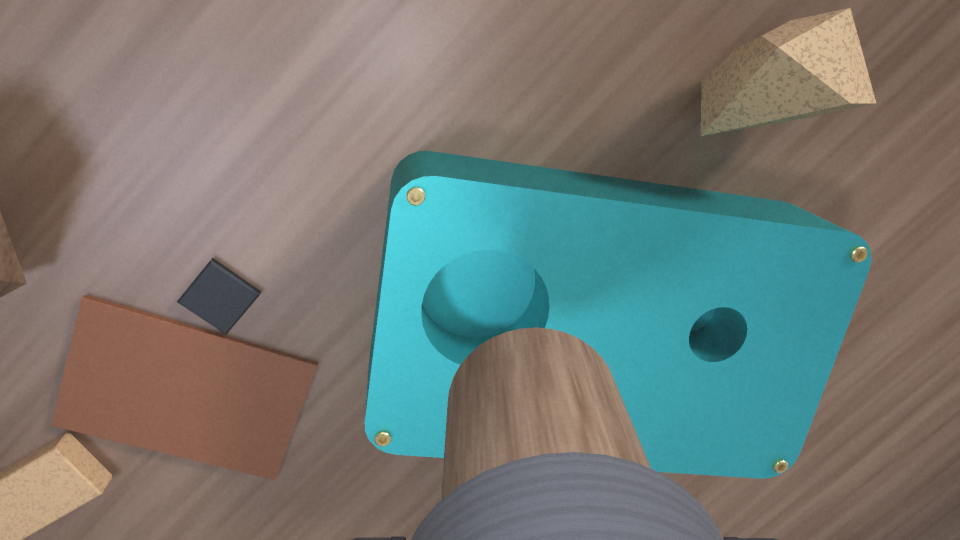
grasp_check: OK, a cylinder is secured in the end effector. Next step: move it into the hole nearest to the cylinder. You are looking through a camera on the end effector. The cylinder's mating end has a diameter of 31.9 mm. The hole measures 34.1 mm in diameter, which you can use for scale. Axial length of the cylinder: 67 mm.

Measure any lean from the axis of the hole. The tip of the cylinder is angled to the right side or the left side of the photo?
It is angled to the right side.
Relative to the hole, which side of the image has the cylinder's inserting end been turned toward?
Right
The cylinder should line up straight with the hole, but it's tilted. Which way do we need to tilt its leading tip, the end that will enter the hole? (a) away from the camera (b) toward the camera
b
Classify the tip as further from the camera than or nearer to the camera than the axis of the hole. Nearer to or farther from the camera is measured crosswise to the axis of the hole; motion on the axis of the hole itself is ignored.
nearer
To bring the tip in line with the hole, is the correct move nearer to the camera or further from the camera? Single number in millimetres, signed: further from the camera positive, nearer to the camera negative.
3.4
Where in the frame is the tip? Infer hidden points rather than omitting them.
(531, 400)
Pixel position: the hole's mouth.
(486, 311)
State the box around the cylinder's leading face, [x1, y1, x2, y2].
[458, 333, 603, 462]
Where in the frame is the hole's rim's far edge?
(504, 364)
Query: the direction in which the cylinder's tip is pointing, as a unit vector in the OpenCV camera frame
[-0.01, -0.33, 0.95]
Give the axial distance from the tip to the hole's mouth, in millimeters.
51.6
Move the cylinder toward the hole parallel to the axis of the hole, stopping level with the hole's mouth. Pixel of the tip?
(493, 295)
